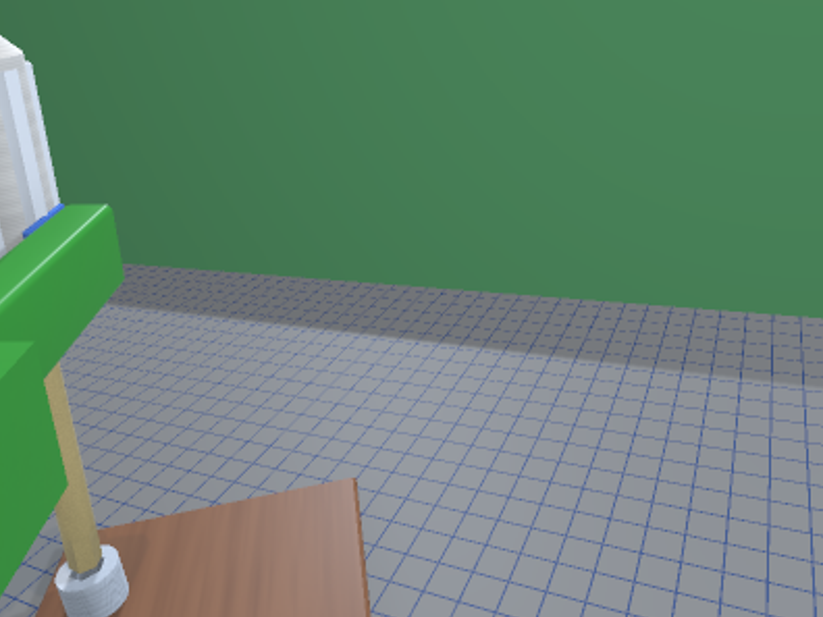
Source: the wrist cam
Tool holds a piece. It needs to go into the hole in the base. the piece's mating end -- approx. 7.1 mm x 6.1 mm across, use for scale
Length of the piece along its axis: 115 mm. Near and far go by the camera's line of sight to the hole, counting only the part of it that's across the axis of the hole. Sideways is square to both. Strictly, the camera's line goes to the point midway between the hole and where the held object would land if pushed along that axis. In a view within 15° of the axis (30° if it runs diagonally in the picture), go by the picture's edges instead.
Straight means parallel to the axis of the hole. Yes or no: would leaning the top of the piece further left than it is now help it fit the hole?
yes

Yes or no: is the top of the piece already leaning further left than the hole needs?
no

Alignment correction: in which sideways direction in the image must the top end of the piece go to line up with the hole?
Left

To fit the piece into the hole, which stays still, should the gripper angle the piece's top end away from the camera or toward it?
Angle the top end 6.5 degrees away from the camera.

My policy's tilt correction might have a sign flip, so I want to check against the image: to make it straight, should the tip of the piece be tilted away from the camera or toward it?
The tip should be tilted toward the camera.
